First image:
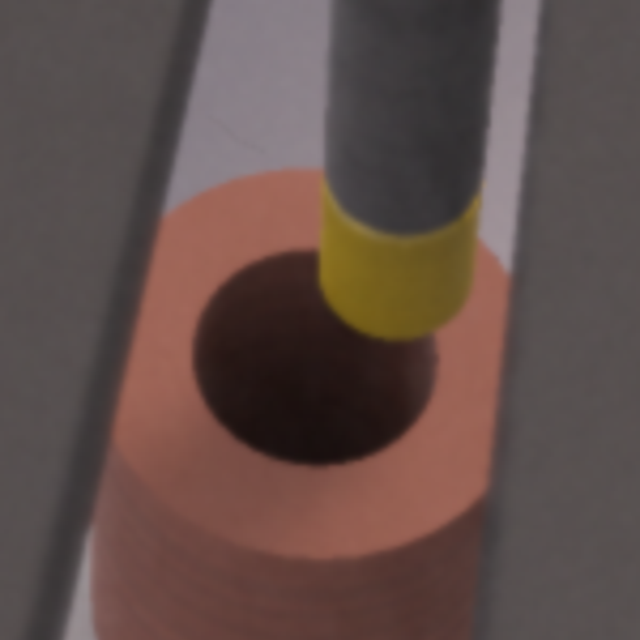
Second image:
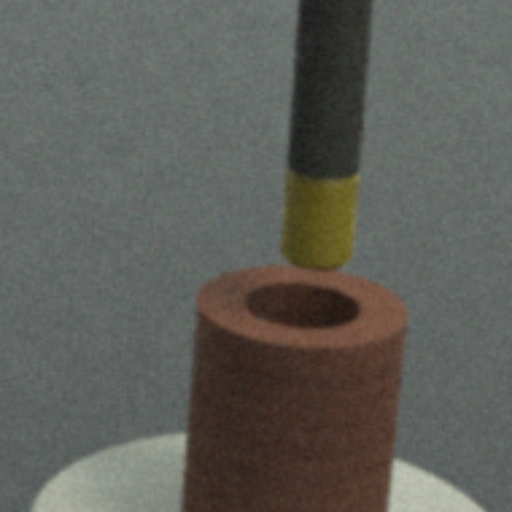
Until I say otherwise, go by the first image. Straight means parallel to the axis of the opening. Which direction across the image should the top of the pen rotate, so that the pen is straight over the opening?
Right
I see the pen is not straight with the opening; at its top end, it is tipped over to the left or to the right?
It is tipped to the left.
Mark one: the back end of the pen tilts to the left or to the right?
left
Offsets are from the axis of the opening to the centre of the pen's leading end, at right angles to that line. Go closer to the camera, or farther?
Closer.
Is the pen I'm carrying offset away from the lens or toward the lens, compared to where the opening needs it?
It's offset away from the lens.
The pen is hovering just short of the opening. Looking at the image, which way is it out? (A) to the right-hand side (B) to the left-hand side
A
